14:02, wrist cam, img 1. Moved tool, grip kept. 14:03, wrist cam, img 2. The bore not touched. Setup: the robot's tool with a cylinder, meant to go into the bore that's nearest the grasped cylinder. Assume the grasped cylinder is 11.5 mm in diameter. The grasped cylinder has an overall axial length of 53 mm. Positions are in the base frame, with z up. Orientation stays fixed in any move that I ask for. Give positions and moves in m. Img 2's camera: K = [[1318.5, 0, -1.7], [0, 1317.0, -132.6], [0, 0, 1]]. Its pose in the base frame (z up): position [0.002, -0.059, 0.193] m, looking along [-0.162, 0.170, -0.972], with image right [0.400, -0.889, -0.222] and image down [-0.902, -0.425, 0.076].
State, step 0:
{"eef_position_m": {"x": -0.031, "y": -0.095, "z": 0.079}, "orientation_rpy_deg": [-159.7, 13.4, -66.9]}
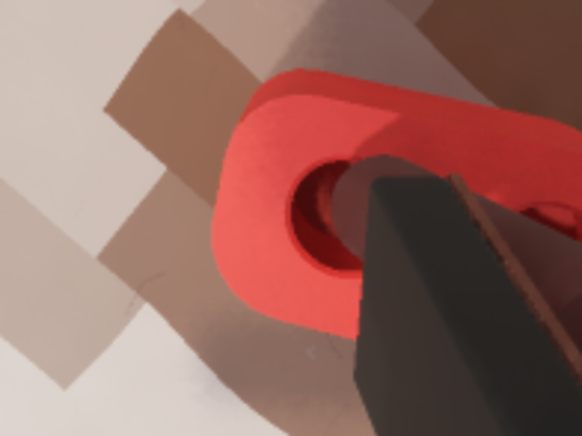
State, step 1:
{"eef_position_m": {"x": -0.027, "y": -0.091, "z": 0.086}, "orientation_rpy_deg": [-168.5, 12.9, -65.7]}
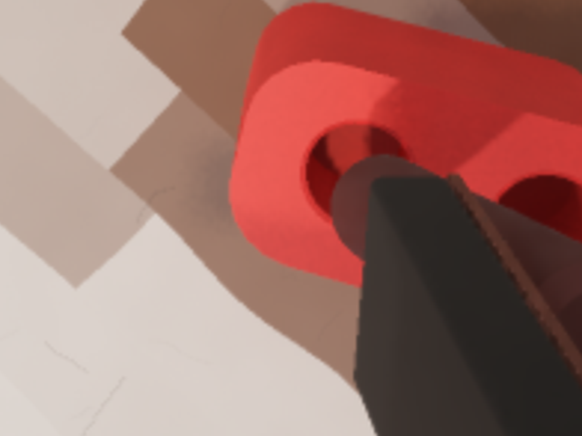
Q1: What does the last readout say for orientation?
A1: [-168.5, 12.9, -65.7]

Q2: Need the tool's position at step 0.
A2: {"x": -0.031, "y": -0.095, "z": 0.079}
